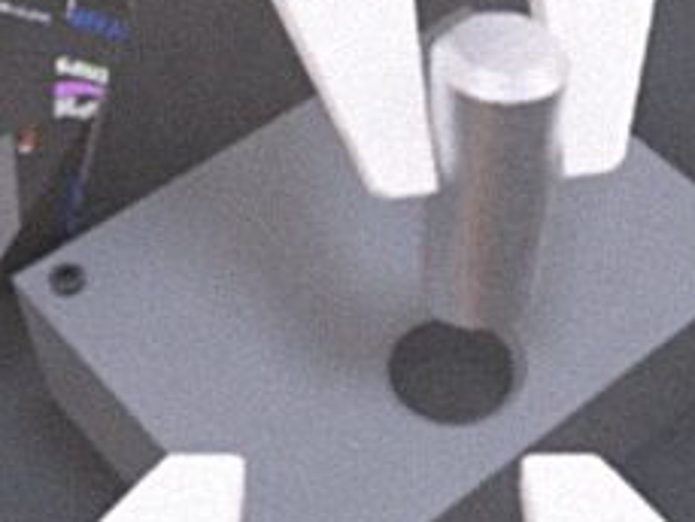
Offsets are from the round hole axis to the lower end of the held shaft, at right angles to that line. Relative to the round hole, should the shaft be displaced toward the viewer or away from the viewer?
Toward the viewer
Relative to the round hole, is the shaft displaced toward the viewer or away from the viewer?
Away from the viewer
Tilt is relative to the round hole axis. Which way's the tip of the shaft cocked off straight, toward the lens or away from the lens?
Toward
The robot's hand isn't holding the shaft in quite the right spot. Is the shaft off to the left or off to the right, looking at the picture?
It's off to the right.
